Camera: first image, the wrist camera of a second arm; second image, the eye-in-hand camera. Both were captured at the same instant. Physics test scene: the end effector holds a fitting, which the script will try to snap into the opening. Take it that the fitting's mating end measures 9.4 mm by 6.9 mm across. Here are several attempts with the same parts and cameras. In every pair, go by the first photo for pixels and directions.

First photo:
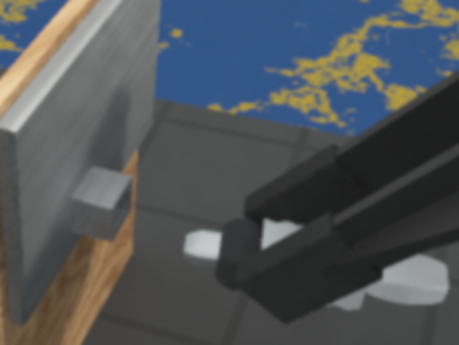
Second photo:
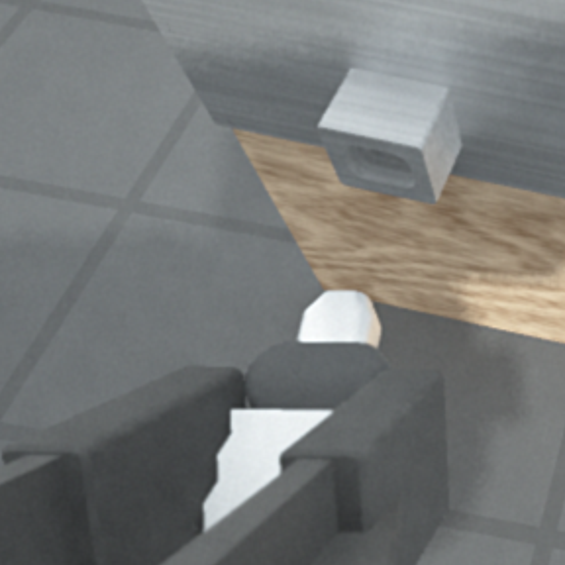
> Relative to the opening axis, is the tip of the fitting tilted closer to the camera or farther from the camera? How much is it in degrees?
Closer, 9 degrees

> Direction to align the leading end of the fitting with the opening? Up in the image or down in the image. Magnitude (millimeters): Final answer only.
Up, 5 mm

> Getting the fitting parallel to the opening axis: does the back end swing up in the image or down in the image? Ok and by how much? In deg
Down, 7 degrees

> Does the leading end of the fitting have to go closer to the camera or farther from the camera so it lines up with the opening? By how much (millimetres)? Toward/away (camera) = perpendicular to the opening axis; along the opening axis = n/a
Closer, 5 mm

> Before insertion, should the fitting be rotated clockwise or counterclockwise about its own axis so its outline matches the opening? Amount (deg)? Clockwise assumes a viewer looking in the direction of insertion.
Clockwise, 3 degrees

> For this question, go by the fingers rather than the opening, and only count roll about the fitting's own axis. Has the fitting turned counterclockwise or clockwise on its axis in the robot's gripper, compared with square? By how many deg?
0 degrees

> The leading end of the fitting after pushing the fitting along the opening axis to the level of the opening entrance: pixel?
(122, 229)

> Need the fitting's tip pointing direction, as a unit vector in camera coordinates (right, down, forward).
[-0.97, -0.15, 0.21]

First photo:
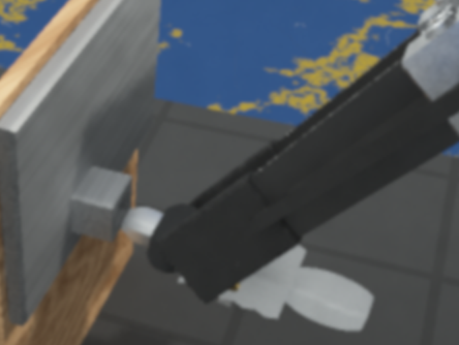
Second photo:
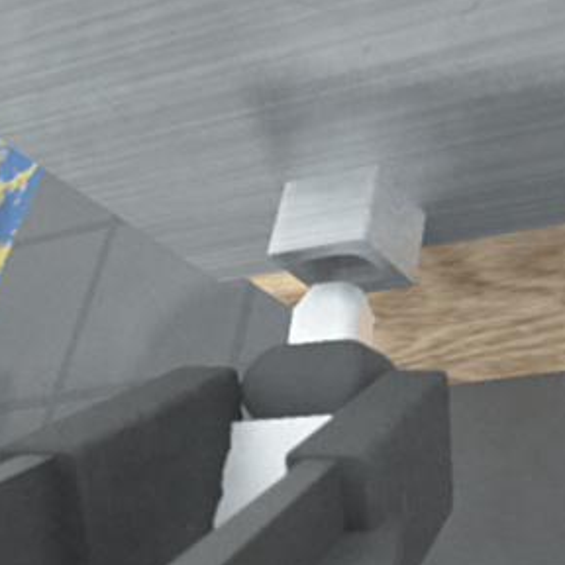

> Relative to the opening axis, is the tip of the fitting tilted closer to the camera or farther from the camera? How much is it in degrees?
Closer, 4 degrees

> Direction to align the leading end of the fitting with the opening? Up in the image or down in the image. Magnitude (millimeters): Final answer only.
Up, 2 mm

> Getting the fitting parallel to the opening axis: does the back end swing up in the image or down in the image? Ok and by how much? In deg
Up, 6 degrees

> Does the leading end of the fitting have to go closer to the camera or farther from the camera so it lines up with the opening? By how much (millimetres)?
0 mm

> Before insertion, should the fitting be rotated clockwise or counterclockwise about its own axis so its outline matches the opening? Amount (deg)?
Counterclockwise, 2 degrees

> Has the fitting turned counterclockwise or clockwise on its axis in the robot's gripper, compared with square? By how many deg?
Counterclockwise, 15 degrees

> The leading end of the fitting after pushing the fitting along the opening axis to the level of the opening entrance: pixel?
(120, 217)

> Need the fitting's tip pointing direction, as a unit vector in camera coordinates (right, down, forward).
[-0.88, -0.38, 0.28]
